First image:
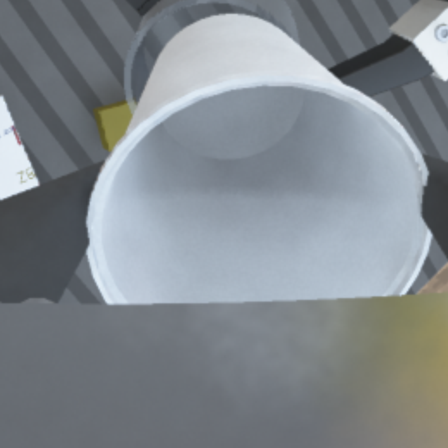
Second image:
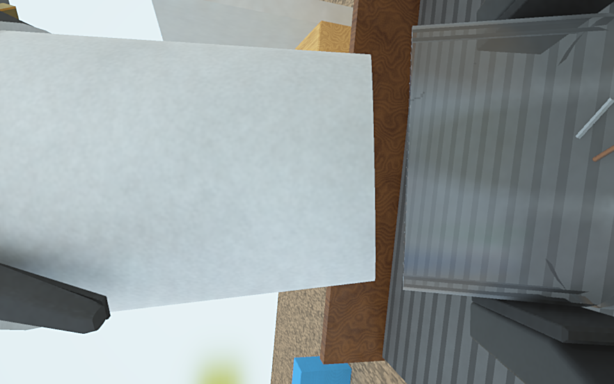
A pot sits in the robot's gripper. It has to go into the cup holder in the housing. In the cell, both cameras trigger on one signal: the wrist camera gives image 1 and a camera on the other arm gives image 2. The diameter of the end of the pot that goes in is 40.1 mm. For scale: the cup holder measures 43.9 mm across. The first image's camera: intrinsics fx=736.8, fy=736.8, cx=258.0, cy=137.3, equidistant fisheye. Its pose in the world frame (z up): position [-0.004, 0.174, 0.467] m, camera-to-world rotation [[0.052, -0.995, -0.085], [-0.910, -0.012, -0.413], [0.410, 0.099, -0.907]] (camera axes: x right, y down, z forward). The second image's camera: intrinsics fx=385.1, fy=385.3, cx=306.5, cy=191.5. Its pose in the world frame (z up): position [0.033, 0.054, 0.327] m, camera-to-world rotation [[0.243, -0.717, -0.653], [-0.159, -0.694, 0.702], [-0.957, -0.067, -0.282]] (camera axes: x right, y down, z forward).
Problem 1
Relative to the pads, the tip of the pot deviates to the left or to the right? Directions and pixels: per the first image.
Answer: Left
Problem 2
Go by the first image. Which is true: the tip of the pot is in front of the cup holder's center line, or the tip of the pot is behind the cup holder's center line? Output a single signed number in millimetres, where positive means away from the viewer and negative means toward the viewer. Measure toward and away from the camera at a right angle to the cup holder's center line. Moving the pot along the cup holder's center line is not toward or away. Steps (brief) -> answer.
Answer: The first image: tip at [229, 90], cup holder at [214, 83]
The second image: tip at [372, 169], cup holder at [407, 161]
Let g be the gap along the axis, d the offset away from the first image's camera, and s the offset to the right in the first image
s ≈ 4.1 mm
In the first image it looks 1.3 mm out along the axis: 0.38 g + 0.92 d - 0.03 s = 1.3
In the second image it looks 6.2 mm out along the axis: 1.0 g = 6.2
Solving: g = 6.2 mm, d = -1.0 mm
So: -1.0
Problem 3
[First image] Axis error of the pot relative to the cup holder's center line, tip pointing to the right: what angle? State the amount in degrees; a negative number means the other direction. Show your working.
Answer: Tip at [229, 90]
50 mm back along its center line: [252, 190]
If it were straight, that would be at [224, 193]
The difference has a component of 27.7 px to the right
At about 5.25 px/mm, that's 27.7 / 5.25 = 5.3 mm
Its rear end leans asin(5.3 / 50) = 6° that way, so its tip points to the left
So: -6
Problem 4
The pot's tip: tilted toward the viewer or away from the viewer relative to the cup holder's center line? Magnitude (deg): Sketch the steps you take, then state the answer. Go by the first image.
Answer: If it were straight, the pot would be seen about 23° from end-on
It's seen about 23° from end-on
Its rear end leans 23 - 23 = 0°
So: 0°
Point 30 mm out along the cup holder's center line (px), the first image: [208, 135]
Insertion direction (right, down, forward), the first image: [-0.02, -0.45, 0.89]
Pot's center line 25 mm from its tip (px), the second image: [241, 172]
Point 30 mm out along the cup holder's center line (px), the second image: [259, 159]
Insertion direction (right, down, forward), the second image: [0.97, 0.03, -0.24]
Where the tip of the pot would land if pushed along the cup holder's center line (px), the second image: [407, 169]
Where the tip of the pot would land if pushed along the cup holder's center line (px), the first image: [230, 81]
